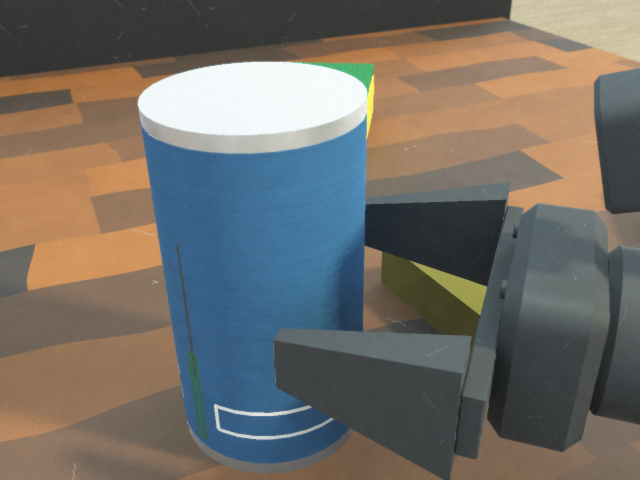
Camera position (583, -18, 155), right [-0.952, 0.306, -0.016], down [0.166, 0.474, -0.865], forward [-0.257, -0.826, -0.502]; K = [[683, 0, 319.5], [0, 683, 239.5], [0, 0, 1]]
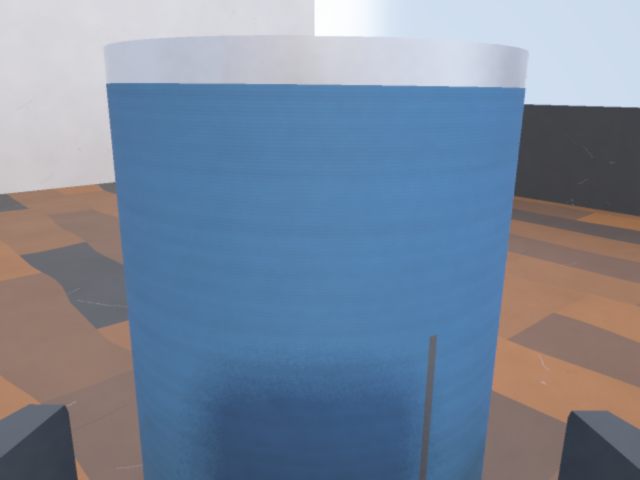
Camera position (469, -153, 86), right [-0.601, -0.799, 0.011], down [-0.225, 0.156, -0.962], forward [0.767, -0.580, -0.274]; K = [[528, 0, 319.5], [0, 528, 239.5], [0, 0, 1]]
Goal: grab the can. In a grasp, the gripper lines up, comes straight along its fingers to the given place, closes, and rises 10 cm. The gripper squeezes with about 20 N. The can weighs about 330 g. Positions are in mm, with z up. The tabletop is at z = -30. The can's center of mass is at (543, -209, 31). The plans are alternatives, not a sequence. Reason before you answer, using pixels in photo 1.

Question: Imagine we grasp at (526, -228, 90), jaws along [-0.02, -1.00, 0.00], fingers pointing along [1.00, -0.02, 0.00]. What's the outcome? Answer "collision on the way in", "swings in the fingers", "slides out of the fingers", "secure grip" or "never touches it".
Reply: Open fingertips: (264, 45) and (326, 113)
Their height above the table: 120 mm
Way in: a finger hits the can at (358, 105).
Answer: collision on the way in

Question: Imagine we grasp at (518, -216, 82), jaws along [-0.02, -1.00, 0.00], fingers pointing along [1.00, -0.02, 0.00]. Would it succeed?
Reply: Open fingertips: (295, 73) and (368, 152)
Their height above the table: 112 mm
Way in: clear.
The fingers overlap it by 9 mm from their tips.
They meet a corner or a slope.
That's too steep for friction to hold.
Answer: No.
